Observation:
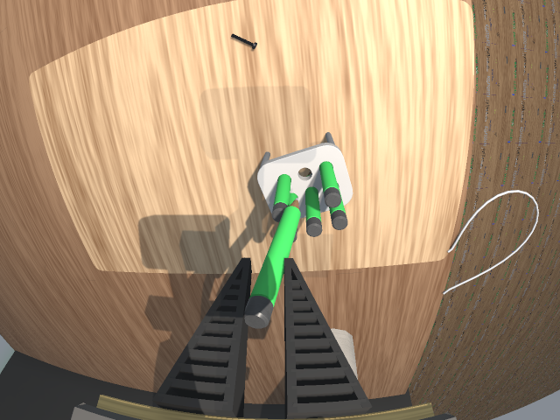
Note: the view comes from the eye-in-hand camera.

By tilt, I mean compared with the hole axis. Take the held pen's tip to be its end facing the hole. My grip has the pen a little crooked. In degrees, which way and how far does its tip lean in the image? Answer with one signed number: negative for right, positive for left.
-8°
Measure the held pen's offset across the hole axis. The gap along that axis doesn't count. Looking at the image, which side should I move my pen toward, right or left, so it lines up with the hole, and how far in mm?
Right, 5 mm
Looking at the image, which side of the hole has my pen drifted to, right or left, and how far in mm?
Left, 5 mm
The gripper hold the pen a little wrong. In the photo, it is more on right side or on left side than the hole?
Left side
